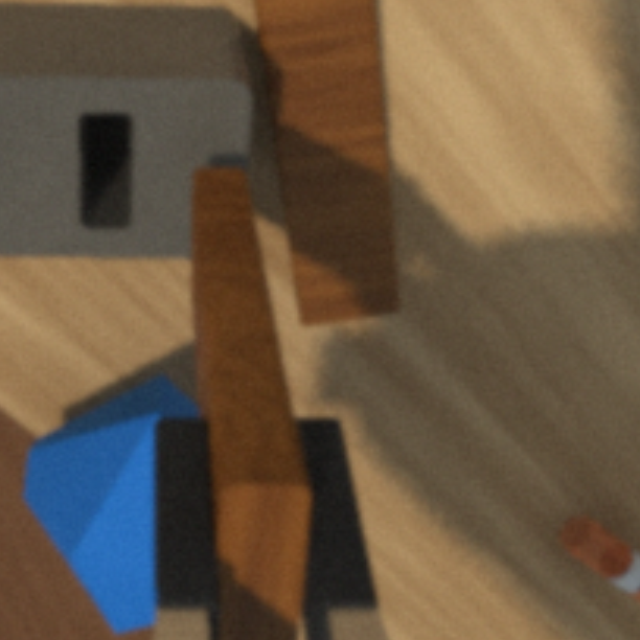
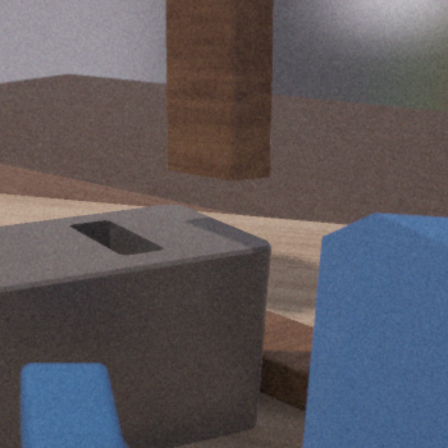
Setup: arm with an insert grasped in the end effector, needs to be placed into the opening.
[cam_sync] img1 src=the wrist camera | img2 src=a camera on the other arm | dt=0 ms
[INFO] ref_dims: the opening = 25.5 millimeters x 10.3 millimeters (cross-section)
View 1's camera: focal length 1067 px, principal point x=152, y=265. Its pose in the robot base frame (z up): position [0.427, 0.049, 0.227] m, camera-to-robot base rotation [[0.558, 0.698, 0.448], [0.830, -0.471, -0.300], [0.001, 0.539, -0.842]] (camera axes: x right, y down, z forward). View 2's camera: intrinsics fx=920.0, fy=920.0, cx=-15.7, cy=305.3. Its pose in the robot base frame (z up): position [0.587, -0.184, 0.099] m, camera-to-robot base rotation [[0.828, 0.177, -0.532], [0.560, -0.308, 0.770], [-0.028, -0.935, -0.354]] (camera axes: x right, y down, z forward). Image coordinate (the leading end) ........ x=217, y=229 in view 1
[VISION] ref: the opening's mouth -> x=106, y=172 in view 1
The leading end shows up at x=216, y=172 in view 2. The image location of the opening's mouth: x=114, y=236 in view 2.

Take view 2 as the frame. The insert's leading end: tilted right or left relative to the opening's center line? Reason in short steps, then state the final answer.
Leading end at x=216, y=172
30 mm back along its center line: x=217, y=25
If it were straight, that would be at x=225, y=25
The difference has a component of 8.0 px left
At about 5.08 px/mm, that's 8.0 / 5.08 = 1.6 mm
Its back end leans asin(1.6 / 30) = 3° that way, so its leading end points right
Final answer: right
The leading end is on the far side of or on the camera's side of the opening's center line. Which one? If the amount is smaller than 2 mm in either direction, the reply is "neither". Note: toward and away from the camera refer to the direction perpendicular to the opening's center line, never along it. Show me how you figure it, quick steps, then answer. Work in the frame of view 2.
View 2: leading end at x=216, y=172, opening at x=114, y=236
View 1: leading end at x=217, y=229, opening at x=106, y=172
Let g be the gap along the axis, d the offset away from view 2's camera, and s the offset to the right in view 2
s ≈ 20.8 mm
In view 2 it looks 13.8 mm out along the axis: 0.96 g + 0.28 d - 0.02 s = 13.8
In view 1 it looks 9.0 mm out along the axis: 0.47 g - 0.78 d + 0.41 s = 9.0
Solving: g = 12.7 mm, d = 7.1 mm
Final answer: far side
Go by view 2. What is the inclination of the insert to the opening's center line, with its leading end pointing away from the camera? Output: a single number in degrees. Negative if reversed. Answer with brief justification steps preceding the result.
If it were straight, the insert would be seen about 77° from end-on
It's seen about 82° from end-on
Its back end leans 82 - 77 = 5° away from the camera, so its leading end points towards the camera
Final answer: -5
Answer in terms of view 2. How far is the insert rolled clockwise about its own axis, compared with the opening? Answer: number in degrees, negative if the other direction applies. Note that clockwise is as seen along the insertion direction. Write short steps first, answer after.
Across its leading end, its midline runs from x=196, y=175 to x=235, y=170
Matched to the opening, that would run from x=196, y=175 to x=236, y=170
So it's rolled about 1° counterclockwise
Final answer: -1
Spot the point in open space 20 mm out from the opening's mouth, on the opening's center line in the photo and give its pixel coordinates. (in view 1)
x=102, y=224
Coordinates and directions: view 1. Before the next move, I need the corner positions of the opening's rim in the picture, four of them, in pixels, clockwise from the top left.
x=78, y=112, x=133, y=113, x=131, y=229, x=80, y=228
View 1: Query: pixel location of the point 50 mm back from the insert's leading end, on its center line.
x=235, y=376
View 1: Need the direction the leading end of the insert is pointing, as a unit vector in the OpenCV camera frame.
[0.00, -0.46, 0.89]
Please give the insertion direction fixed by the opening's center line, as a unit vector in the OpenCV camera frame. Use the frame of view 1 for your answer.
[0.00, -0.54, 0.84]
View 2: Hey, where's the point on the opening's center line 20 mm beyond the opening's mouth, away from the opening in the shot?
x=116, y=143
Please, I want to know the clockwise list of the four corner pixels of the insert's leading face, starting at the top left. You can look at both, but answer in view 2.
x=164, y=169, x=201, y=164, x=273, y=176, x=233, y=181
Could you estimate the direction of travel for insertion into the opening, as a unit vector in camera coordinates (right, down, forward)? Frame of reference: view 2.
[0.03, 0.93, 0.35]
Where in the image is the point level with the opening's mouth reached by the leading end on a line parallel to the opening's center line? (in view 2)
x=212, y=230
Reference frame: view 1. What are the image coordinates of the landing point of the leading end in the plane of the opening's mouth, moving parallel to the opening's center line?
x=214, y=196
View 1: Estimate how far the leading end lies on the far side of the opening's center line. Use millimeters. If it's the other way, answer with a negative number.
5.8
